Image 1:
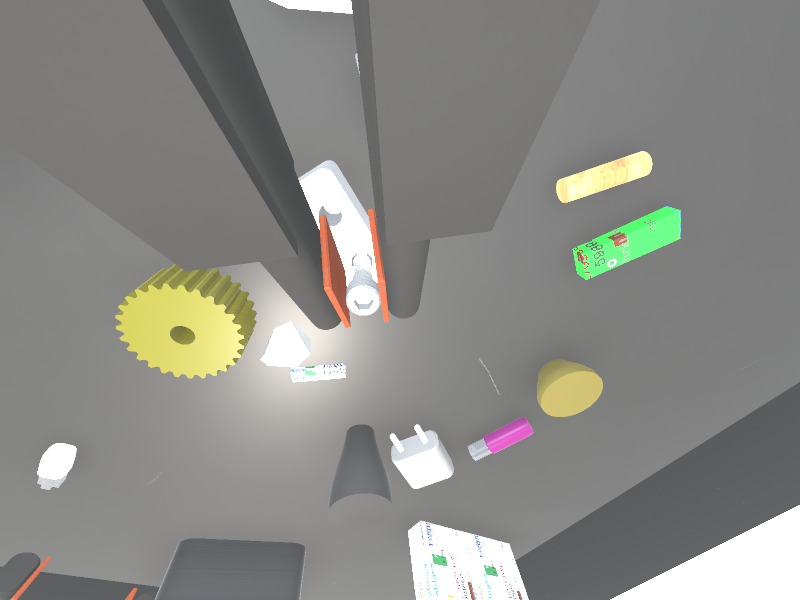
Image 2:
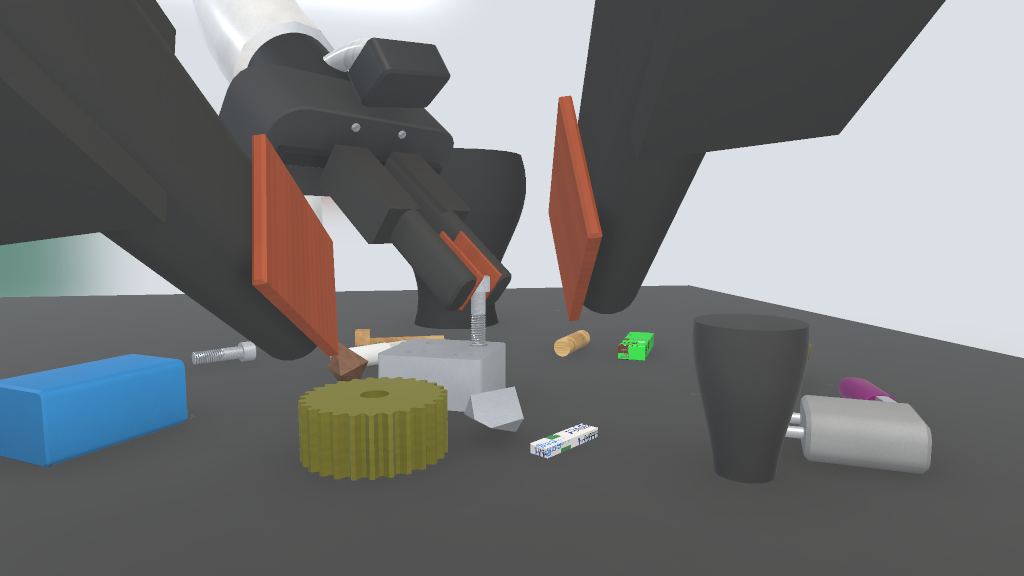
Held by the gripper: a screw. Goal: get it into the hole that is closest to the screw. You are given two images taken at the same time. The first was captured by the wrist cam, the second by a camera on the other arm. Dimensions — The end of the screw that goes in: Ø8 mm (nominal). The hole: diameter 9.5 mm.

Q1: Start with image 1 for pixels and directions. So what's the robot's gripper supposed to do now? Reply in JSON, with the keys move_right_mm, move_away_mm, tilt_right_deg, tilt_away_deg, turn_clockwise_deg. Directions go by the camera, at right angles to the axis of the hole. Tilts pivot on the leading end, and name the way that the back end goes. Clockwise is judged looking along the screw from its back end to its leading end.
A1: {"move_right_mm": 0.0, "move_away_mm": 0.3, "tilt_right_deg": 0, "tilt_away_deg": 0, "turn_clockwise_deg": 0}
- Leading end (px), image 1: (362, 261)
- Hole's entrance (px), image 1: (362, 262)
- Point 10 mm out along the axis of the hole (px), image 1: (362, 271)
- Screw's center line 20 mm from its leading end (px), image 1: (362, 281)
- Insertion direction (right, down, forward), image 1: [-0.11, -0.50, 0.86]
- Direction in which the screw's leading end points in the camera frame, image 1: [-0.12, -0.50, 0.86]
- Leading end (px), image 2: (478, 344)
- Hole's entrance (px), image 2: (478, 344)
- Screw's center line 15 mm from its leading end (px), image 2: (478, 316)
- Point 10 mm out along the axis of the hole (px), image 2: (478, 326)
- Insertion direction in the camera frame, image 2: [0.00, 0.99, 0.10]
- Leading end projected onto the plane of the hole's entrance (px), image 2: (478, 344)
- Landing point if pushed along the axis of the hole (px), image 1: (362, 261)

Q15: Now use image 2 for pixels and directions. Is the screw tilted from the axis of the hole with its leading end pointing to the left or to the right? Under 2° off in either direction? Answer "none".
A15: none
